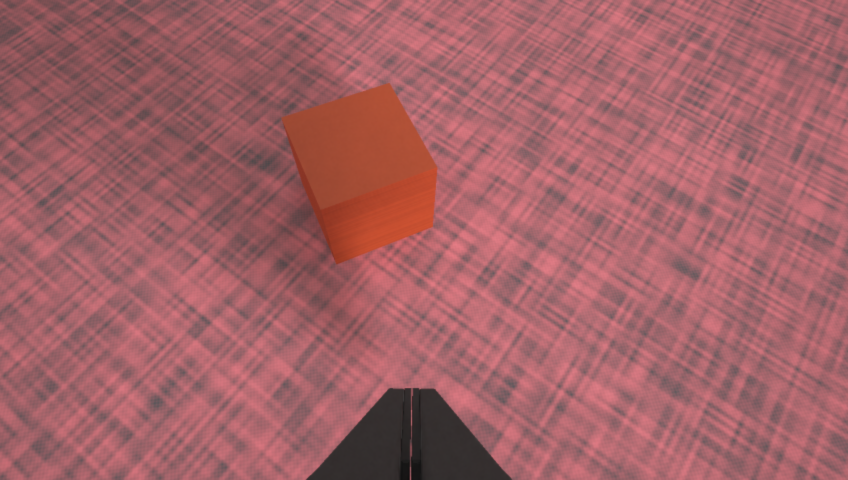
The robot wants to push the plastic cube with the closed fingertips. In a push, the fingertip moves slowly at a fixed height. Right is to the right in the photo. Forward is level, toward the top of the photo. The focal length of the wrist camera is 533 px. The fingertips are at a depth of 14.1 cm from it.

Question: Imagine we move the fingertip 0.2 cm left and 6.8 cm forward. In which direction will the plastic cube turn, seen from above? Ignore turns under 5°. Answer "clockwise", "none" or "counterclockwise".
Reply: counterclockwise

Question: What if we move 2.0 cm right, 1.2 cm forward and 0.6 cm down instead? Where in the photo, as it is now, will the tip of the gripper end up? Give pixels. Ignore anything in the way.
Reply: [482, 374]

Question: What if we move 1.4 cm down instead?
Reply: [411, 422]

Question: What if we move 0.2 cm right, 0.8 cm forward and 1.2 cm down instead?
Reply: [418, 393]

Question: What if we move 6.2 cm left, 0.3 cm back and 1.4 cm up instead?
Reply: [148, 413]

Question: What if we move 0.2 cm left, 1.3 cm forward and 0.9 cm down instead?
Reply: [404, 371]

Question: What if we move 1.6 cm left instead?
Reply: [349, 413]
